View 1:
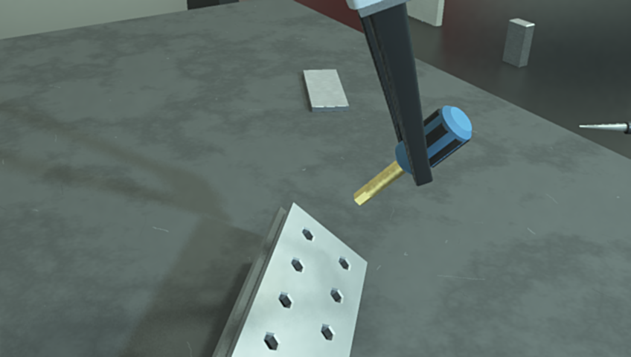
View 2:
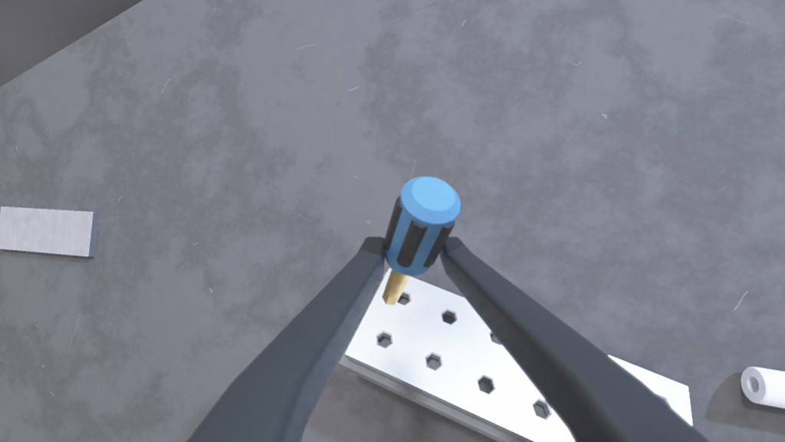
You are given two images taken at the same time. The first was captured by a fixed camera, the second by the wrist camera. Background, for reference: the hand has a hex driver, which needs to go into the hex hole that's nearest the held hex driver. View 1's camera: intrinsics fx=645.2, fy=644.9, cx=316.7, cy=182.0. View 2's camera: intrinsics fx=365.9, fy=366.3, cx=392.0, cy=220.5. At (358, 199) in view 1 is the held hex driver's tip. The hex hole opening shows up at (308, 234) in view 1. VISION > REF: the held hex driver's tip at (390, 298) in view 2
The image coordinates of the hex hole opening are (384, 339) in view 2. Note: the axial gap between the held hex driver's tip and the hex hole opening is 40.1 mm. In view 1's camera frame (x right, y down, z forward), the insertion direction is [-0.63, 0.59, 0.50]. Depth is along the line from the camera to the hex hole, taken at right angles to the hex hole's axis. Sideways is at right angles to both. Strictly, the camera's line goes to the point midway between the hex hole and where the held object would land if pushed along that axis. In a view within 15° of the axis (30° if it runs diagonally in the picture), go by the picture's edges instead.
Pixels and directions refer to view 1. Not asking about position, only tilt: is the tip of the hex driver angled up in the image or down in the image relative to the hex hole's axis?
up
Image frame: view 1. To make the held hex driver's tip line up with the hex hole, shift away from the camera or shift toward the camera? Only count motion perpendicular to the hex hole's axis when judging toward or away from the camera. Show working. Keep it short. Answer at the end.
View 1: tip at (358, 199), hex hole at (308, 234)
View 2: tip at (390, 298), hex hole at (384, 339)
Let g be the gap along the axis, d the offset away from view 1's camera, and s the offset downward in view 1
s ≈ 4.1 mm
In view 1 it looks 35.0 mm out along the axis: 0.83 g + 0.55 d = 35.0
In view 2 it looks 0.1 mm across the axis (right is positive): -0.83 d + 0.56 s = 0.1
Solving: g = 40.4 mm, d = 2.6 mm
Answer: toward
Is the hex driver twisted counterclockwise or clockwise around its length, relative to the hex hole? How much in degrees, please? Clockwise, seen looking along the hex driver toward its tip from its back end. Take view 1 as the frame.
23 degrees counterclockwise
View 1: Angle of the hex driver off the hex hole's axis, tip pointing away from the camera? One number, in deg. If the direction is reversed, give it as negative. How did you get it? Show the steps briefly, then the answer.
Tip at (358, 199)
50 mm back along its center line: (418, 152)
If it were straight, that would be at (419, 146)
The difference has a component of 4.0 px toward the camera
At about 0.68 px/mm, that's 4.0 / 0.68 = 5.9 mm
Its back end leans asin(5.9 / 50) = 7° that way, so its tip points away from the camera
Answer: 7
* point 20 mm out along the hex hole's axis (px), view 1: (329, 215)
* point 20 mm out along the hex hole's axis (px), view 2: (386, 324)
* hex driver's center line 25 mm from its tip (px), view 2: (400, 274)
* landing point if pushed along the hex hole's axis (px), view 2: (385, 331)
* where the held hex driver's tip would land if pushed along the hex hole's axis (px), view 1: (314, 237)
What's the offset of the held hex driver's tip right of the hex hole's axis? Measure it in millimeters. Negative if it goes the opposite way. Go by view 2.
0.1
